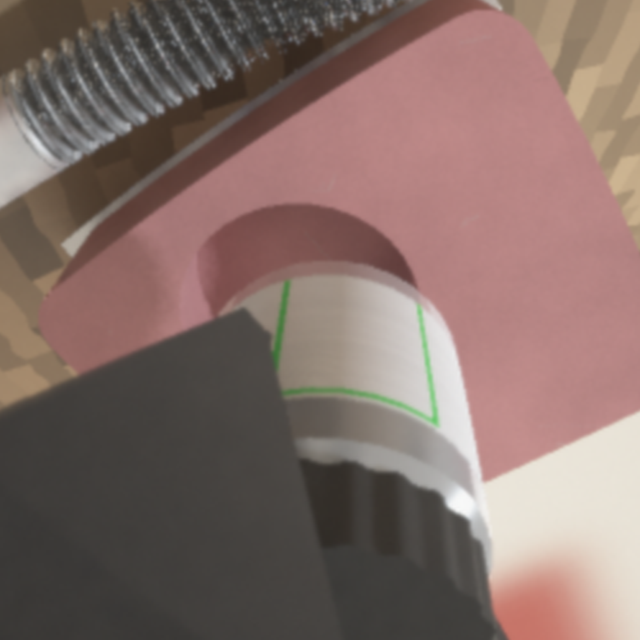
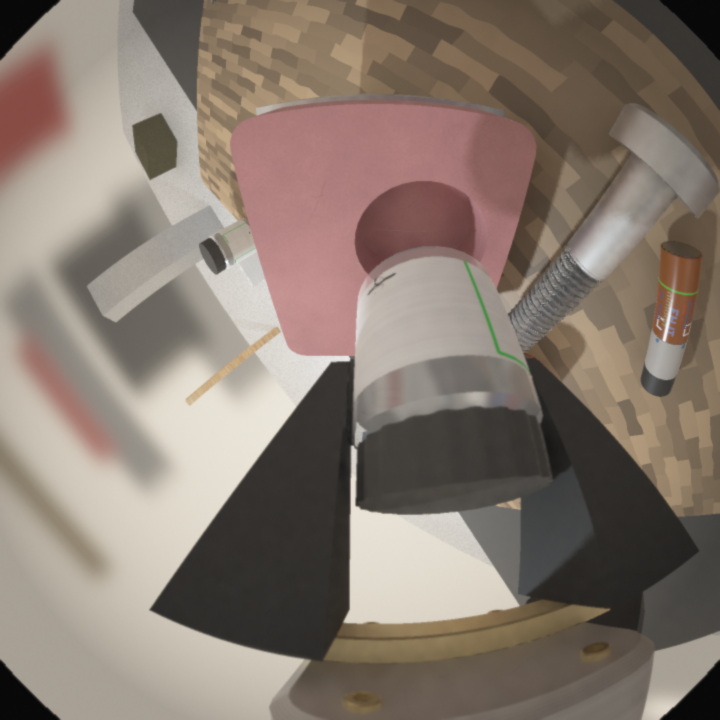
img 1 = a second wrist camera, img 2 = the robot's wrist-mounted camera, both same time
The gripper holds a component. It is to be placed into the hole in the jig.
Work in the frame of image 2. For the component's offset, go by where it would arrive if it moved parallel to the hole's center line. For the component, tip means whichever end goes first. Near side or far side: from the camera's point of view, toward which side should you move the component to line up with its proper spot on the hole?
Near side
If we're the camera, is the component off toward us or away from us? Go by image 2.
away from us
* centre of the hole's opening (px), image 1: (299, 316)
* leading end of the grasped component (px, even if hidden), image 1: (330, 368)
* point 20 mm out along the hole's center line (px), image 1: (293, 372)
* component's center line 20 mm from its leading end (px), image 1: (327, 443)
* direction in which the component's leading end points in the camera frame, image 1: [0.05, -0.66, 0.75]
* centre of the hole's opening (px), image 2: (422, 244)
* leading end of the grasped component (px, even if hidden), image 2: (426, 301)
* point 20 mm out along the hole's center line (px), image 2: (431, 277)
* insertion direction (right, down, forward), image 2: [0.03, -0.80, 0.60]
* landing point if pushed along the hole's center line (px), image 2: (417, 260)
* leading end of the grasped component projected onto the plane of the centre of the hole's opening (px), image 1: (332, 303)
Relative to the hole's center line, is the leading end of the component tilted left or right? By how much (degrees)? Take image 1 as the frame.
0 degrees
